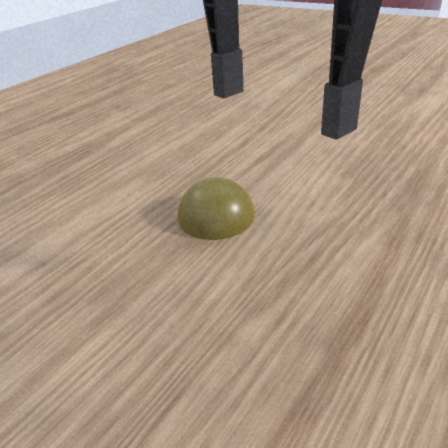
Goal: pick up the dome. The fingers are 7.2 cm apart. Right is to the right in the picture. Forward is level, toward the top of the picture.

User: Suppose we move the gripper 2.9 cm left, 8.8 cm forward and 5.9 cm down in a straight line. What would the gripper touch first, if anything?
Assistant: Nothing
